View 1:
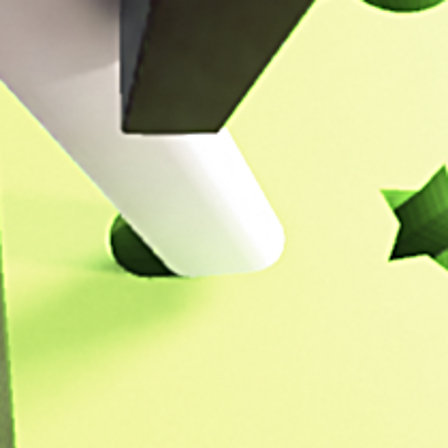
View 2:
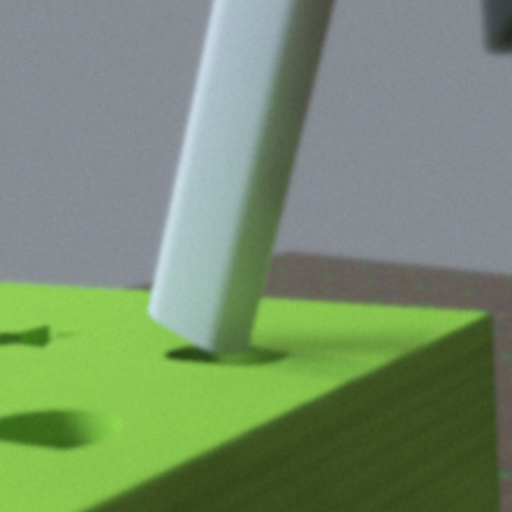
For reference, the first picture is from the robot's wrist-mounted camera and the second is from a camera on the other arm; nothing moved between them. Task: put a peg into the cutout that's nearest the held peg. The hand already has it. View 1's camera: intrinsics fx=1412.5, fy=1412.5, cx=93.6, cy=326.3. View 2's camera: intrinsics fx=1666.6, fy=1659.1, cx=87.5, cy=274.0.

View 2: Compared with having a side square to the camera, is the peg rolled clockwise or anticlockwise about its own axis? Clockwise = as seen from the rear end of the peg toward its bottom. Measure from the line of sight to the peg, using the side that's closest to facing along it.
clockwise
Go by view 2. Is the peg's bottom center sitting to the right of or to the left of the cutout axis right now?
left
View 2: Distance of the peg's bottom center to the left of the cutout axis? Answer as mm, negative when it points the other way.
2.6
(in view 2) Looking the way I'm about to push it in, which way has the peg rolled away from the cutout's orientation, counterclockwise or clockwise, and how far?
Clockwise, 4°.
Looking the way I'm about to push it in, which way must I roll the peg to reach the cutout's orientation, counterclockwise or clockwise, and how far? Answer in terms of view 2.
Counterclockwise, 4°.
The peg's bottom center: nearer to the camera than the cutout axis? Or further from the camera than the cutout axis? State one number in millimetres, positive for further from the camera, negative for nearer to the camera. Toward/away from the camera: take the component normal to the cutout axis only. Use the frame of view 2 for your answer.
3.4
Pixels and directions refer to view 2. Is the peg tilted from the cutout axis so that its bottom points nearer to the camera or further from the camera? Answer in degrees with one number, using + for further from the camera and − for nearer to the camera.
17
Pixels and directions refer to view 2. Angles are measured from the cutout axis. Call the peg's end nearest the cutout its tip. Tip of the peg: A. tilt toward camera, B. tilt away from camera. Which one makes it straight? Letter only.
A
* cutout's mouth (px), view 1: (175, 237)
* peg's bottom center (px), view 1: (221, 243)
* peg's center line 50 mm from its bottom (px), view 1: (70, 35)
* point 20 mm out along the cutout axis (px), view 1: (213, 185)
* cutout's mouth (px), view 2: (225, 354)
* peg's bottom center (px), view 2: (199, 326)
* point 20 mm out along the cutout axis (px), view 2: (213, 165)
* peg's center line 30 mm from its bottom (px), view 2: (259, 66)
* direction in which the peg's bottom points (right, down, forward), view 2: [-0.17, 0.87, 0.46]
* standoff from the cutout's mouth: 2.4 mm
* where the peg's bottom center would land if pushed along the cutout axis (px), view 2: (200, 348)
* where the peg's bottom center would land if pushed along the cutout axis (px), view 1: (216, 248)
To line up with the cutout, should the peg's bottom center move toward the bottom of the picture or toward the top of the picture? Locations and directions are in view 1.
up
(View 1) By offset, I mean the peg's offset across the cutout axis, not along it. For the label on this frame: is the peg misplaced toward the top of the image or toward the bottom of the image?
Bottom
